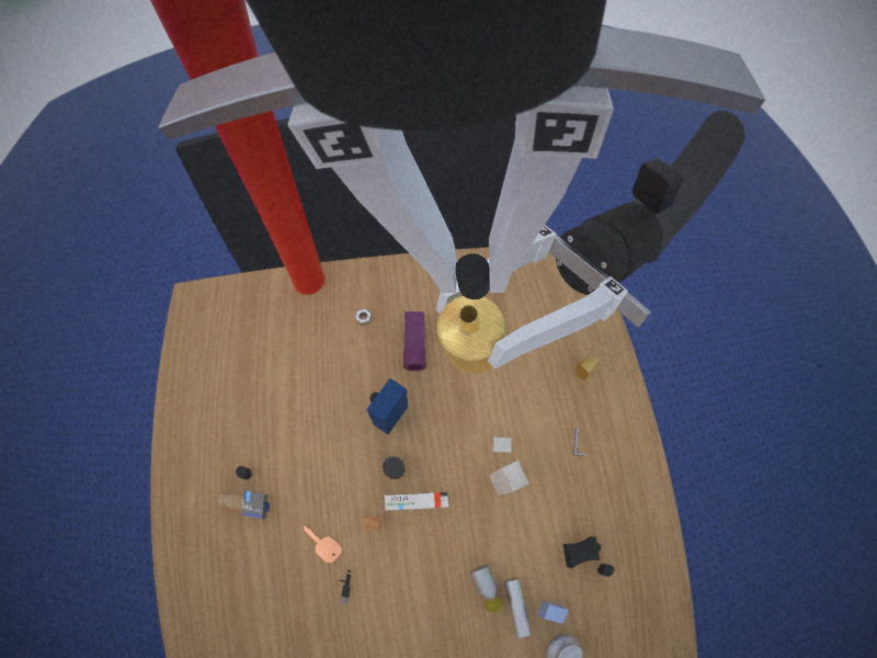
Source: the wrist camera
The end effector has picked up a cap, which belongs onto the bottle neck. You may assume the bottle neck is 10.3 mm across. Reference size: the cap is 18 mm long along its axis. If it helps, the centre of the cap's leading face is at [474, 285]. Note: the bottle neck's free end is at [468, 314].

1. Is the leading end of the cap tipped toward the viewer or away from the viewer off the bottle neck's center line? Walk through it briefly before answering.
If it were straight, the cap would be seen about 20° from end-on
It's seen about 27° from end-on
Its back end leans 27 - 20 = 7° away from the viewer, so its leading end points toward the viewer
=> Toward

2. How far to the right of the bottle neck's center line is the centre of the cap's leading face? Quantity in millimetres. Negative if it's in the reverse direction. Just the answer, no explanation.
+4.9

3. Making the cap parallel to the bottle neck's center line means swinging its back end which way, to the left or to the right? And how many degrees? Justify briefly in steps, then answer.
Leading end at [474, 285]
10 mm back along its center line: [473, 275]
If it were straight, that would be at [473, 278]
The difference has a component of 0.1 px to the left
At about 2.15 px/mm, that's 0.1 / 2.15 = 0.0 mm
Its back end leans asin(0.0 / 10) = 0° that way
=> 0°

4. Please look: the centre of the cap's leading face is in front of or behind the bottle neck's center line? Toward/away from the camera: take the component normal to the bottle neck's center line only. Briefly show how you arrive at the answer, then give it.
Leading end at [474, 285], bottle neck at [468, 314]
Gap along the axis ≈ 11.3 mm
Pushed straight on, it lands at [475, 292]
Its miss has a component of 20.5 px away from the viewer
Scale that way ≈ 1.87 px/mm
Offset = 20.5 / 1.87 = 11.0 mm
=> Behind
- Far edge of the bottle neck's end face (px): [467, 304]
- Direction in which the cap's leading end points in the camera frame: [0.14, 0.35, 0.93]
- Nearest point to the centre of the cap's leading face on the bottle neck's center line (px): [467, 308]
